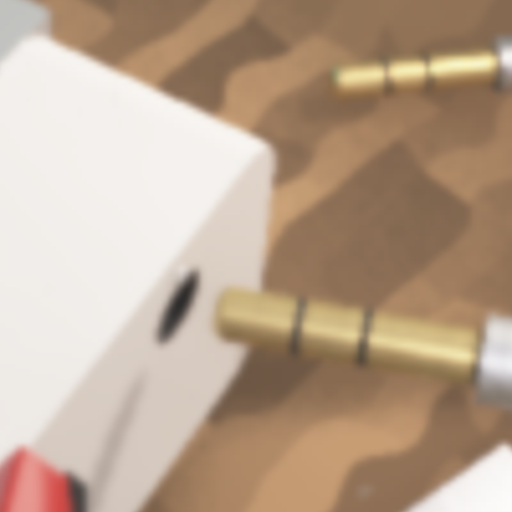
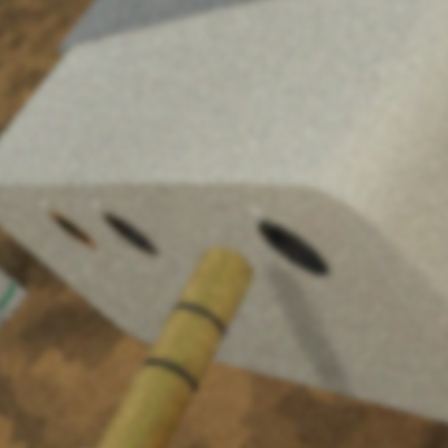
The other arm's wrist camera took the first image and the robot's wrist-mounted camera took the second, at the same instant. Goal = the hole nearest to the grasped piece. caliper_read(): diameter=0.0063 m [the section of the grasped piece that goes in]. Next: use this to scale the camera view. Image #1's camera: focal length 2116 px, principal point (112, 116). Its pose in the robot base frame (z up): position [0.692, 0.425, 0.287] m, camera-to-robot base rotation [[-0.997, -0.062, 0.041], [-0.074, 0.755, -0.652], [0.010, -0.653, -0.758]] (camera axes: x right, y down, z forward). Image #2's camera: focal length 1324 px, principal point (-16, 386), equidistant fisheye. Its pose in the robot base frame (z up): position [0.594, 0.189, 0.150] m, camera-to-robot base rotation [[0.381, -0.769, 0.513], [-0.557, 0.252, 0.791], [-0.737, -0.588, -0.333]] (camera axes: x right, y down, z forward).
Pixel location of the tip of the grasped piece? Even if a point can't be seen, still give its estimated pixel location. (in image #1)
(216, 311)
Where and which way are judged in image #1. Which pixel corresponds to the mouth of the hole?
(178, 306)
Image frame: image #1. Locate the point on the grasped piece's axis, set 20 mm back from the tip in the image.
(391, 343)
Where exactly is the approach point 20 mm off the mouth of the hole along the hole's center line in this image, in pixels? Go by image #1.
(329, 384)
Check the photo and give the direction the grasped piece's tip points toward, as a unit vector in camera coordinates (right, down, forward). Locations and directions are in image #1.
[-0.97, -0.16, 0.16]
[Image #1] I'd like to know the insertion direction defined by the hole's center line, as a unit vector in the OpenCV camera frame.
[-0.85, -0.41, 0.34]
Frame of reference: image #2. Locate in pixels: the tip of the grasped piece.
(231, 260)
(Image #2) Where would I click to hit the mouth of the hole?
(293, 248)
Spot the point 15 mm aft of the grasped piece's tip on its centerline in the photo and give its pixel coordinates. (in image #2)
(176, 365)
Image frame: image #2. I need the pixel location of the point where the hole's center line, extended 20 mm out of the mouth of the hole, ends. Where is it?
(191, 390)
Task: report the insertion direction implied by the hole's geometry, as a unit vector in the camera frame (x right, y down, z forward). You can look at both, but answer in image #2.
[0.60, -0.80, 0.08]
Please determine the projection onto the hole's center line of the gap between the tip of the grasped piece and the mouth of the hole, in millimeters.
5.6
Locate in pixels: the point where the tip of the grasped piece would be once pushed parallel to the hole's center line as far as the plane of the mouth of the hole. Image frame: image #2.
(259, 221)
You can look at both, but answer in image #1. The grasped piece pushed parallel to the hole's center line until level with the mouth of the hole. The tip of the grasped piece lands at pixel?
(174, 290)
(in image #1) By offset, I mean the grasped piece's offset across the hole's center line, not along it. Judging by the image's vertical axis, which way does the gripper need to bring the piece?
Down
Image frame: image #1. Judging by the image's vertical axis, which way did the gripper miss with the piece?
Up
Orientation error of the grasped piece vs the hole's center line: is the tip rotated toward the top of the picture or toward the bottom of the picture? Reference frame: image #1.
down
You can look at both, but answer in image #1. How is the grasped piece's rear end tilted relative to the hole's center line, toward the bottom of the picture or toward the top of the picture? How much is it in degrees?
17 deg up
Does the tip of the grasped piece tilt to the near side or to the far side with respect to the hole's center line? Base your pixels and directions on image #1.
near side
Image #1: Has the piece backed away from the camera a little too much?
No
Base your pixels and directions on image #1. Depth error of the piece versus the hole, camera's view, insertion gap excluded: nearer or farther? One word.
nearer
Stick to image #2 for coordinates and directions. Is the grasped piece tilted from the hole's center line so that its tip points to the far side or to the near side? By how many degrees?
18 deg to the far side
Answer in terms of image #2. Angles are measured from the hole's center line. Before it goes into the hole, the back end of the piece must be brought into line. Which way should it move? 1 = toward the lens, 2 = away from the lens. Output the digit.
2
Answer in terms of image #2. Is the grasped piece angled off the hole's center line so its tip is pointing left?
yes
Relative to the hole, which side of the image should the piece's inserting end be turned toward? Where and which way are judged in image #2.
Right
